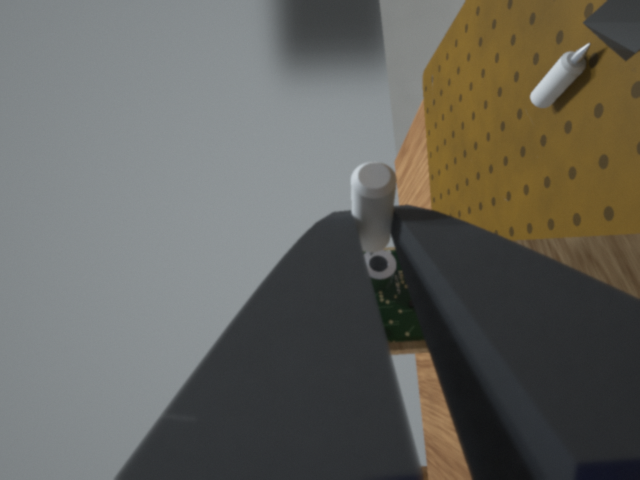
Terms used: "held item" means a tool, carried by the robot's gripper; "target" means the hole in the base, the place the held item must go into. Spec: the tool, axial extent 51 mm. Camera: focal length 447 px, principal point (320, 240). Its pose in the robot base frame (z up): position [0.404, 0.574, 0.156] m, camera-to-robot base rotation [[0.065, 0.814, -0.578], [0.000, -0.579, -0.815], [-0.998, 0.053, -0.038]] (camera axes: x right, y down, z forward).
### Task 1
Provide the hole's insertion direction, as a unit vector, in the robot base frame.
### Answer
[0.00, -1.00, 0.00]

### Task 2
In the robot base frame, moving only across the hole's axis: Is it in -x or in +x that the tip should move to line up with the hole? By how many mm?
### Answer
2.8 mm +x

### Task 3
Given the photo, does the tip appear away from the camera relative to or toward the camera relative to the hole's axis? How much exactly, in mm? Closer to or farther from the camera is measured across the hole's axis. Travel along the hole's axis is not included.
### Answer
1.9 mm away

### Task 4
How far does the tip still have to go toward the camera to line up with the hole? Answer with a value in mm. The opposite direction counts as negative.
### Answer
1.9

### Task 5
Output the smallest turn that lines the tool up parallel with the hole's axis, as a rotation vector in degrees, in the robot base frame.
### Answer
[-5, 0, 6]

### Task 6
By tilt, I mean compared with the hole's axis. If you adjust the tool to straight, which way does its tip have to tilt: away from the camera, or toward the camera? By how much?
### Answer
Toward the camera, 7 degrees

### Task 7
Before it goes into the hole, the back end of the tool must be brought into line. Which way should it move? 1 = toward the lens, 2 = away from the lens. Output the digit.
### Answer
2

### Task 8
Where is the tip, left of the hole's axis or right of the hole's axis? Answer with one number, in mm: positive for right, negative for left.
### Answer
-3.6

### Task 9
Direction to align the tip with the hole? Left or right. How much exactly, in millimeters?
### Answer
3.6 mm right

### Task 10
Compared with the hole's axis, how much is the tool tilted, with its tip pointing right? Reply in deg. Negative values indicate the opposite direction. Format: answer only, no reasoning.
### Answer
3

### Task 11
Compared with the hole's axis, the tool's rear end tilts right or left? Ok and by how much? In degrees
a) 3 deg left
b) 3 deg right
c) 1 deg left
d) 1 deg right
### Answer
a
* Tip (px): (370, 254)
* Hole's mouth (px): (378, 263)
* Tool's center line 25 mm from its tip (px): (372, 221)
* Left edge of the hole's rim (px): (368, 261)
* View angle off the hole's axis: 33 deg
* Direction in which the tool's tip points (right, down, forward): [0.08, 0.49, 0.87]
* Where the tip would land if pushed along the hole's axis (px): (370, 257)
